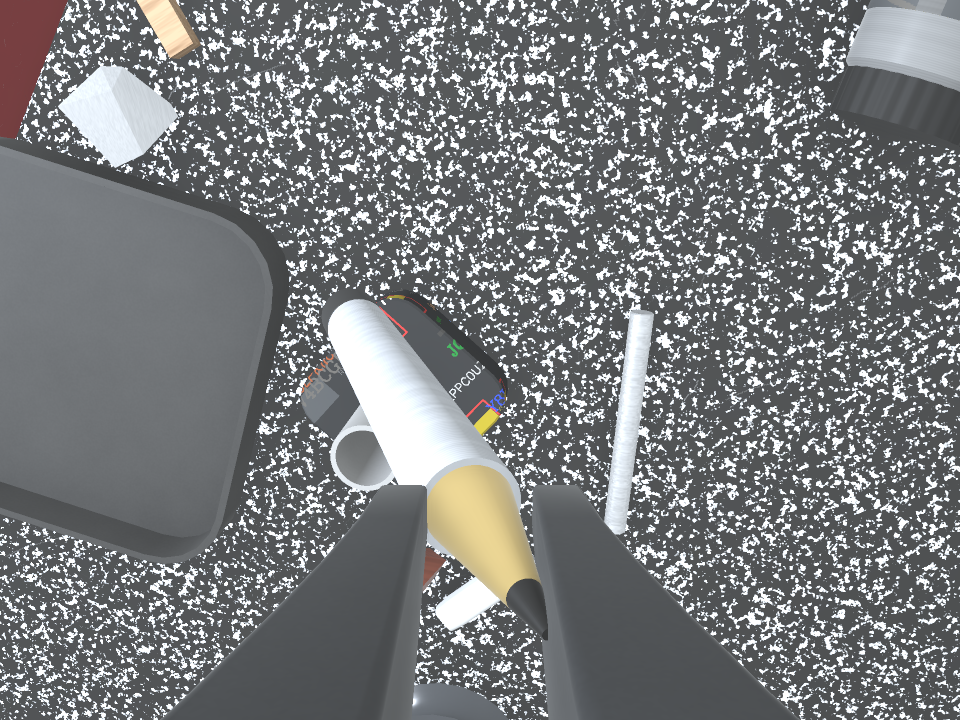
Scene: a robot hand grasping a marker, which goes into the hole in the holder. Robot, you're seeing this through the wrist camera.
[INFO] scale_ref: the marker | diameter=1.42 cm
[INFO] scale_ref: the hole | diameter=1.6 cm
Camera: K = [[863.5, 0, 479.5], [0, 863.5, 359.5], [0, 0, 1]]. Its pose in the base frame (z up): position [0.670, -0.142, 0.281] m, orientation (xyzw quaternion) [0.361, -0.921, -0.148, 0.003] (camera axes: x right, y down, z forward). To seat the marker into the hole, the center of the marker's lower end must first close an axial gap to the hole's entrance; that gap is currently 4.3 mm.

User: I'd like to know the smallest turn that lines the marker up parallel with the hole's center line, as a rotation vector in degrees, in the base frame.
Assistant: [-14, 17, 0]
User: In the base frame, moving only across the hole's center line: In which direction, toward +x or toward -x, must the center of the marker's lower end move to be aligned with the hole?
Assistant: -x
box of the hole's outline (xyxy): [335, 430, 393, 485]
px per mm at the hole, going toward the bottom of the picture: 3.5
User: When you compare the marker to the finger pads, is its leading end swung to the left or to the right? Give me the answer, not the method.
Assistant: left
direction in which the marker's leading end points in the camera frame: [-0.28, -0.27, 0.92]
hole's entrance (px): (364, 458)
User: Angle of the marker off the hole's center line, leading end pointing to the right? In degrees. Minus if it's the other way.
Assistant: -22
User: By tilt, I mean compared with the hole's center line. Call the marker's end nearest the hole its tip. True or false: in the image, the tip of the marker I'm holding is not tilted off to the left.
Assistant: False
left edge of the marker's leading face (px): (325, 316)
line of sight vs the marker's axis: 15°
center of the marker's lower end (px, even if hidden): (349, 315)
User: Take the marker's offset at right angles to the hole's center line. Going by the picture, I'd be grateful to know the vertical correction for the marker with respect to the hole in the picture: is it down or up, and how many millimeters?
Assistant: Down, 40.4 mm
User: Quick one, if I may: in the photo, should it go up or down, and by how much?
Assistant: Down, 40.4 mm
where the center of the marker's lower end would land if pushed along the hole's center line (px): (353, 311)
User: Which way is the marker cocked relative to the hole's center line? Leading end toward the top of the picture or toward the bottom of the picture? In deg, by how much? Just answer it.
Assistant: 1° up
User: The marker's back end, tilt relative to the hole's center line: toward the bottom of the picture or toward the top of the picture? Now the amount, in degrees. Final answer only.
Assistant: 1° down
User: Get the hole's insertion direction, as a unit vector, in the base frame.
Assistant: [0.00, 0.00, -1.00]
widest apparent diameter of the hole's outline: 60 px
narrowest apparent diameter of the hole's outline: 54 px
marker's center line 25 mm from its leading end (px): (365, 340)
